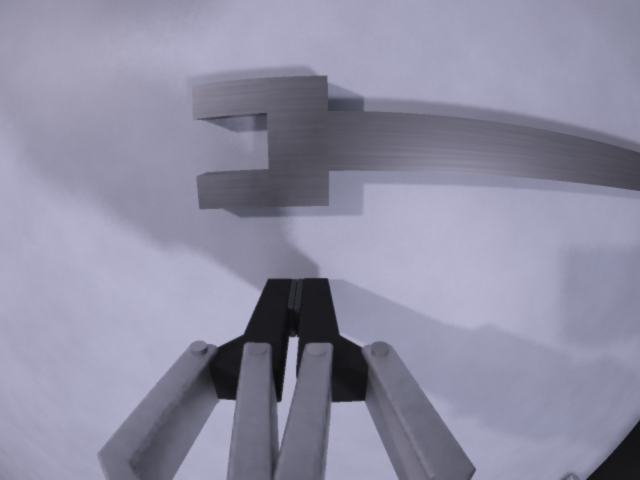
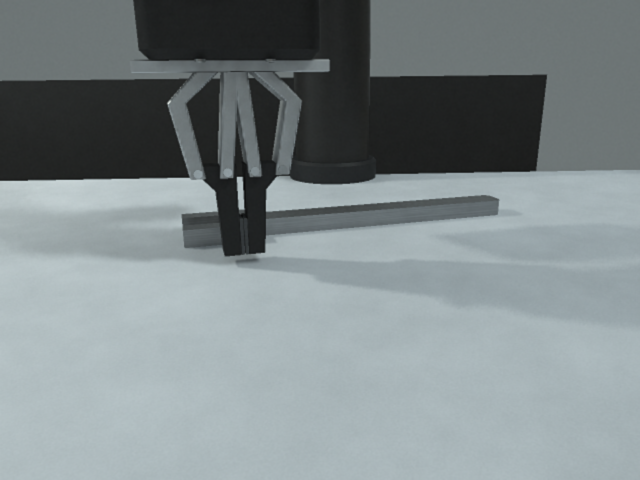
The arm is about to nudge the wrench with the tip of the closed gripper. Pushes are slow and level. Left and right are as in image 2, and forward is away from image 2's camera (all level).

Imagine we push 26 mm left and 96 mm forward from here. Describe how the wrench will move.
It slides, and turns clockwise by about 30° (seen from above).
